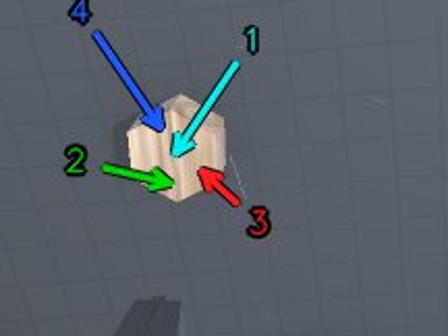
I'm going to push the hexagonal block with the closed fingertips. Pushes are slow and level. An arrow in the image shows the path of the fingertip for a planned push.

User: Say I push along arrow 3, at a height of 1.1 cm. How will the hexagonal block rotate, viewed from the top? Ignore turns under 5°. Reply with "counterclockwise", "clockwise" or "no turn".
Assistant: no turn
